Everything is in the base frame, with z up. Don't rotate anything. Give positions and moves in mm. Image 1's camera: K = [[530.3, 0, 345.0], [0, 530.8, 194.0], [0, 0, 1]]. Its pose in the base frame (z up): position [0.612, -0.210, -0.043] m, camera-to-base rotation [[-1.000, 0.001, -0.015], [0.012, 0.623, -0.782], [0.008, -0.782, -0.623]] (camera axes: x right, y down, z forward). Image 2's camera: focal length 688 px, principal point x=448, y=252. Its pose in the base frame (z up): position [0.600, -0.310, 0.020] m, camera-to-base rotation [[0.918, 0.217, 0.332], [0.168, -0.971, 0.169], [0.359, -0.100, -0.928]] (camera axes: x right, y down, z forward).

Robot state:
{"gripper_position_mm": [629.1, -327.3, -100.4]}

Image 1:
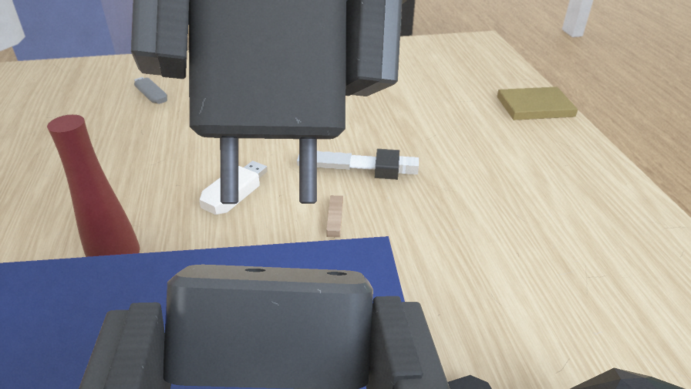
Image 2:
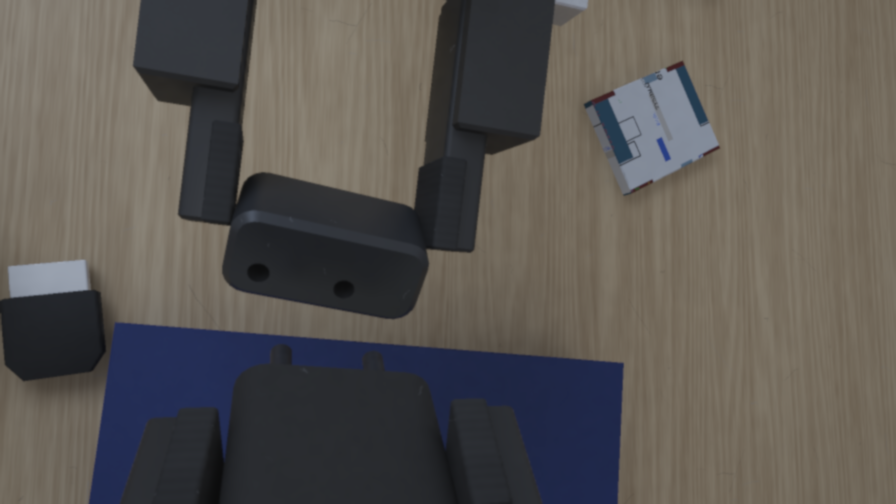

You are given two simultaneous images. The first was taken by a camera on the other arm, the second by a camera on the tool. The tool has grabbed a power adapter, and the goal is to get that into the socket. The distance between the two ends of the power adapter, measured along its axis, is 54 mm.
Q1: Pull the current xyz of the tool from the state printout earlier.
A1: [629.1, -327.3, -100.4]
